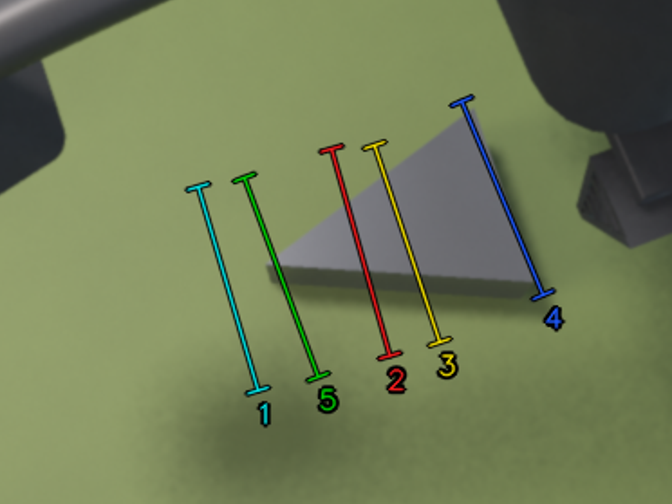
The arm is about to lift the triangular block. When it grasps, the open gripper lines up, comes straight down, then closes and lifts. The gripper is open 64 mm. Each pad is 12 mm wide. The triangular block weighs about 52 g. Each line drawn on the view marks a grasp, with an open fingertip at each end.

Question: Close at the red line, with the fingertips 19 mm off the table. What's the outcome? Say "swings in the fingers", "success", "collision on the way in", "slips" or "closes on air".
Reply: success
